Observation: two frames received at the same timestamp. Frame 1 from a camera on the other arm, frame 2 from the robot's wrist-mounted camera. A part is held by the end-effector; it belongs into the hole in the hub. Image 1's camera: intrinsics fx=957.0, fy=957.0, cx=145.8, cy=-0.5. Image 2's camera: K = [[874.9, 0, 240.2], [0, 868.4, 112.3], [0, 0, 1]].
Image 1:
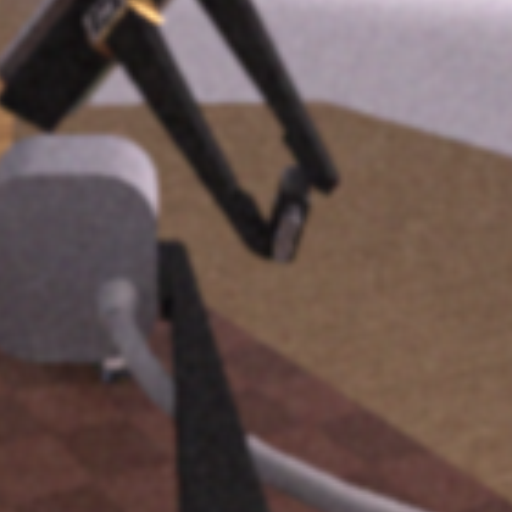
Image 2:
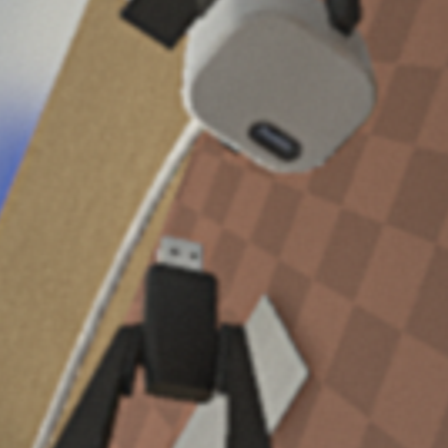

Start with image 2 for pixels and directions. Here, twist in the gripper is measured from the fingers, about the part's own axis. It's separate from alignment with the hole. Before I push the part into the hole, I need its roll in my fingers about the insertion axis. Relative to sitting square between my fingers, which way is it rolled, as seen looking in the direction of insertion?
Clockwise

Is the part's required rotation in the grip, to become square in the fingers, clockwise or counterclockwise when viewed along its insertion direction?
Counterclockwise

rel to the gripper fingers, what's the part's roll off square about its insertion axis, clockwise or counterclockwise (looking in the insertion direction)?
clockwise

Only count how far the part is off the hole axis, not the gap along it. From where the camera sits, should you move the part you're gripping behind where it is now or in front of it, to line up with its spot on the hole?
In front

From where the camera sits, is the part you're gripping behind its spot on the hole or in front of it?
Behind

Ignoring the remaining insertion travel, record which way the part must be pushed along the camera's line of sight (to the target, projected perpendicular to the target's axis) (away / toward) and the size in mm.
Toward, 21 mm

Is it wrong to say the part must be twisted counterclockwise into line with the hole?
Yes

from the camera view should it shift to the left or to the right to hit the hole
to the right

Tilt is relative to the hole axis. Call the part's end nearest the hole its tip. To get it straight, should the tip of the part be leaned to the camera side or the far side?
Lean it 14° to the far side.
